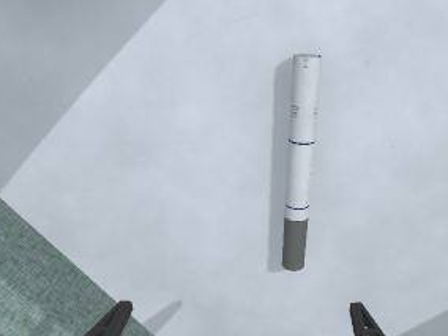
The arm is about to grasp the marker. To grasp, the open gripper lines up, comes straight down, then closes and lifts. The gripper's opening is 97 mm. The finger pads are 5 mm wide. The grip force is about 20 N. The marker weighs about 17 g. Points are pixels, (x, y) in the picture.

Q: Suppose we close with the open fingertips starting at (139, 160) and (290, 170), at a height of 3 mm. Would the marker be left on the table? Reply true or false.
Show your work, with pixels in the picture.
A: Way in: a finger hits the marker at (298, 174).
Answer: true
